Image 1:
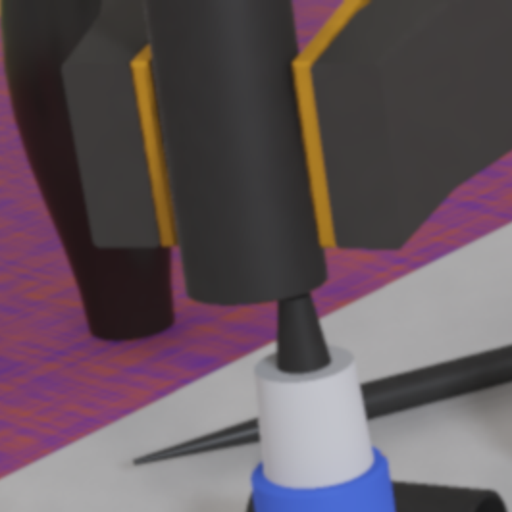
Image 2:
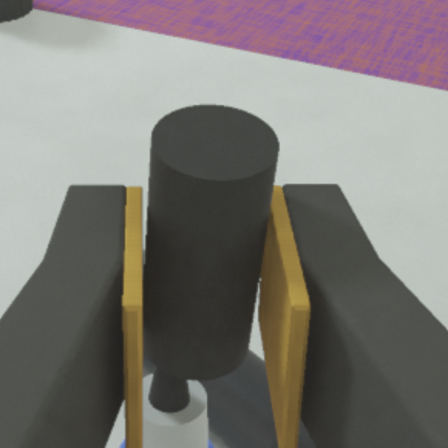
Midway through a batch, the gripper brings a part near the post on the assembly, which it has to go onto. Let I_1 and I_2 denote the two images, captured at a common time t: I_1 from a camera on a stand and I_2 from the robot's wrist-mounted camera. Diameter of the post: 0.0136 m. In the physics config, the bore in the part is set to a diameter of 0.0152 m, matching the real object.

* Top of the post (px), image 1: (293,294)
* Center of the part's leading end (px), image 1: (257,287)
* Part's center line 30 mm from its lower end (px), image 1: (223,41)
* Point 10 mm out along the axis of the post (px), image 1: (282,216)
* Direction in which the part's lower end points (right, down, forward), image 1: [0.07, 0.94, 0.33]
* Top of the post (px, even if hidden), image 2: (170,355)
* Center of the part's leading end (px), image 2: (194,339)
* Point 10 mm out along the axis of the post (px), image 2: (172,305)
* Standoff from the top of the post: 1.6 mm
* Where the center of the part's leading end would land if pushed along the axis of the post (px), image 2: (194,347)
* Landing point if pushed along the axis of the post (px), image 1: (259,299)
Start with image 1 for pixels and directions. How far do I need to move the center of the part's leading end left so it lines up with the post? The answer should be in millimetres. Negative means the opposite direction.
-4.2
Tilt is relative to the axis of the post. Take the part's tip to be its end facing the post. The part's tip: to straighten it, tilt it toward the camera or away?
Away, by 6.3°.
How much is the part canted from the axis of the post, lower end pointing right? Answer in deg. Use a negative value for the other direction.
-0.6
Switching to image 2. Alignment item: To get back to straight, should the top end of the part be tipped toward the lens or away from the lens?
The top end should be tipped 6.0° away from the lens.
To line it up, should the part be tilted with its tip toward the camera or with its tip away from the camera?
Tilt it 6.0° with its tip toward the camera.
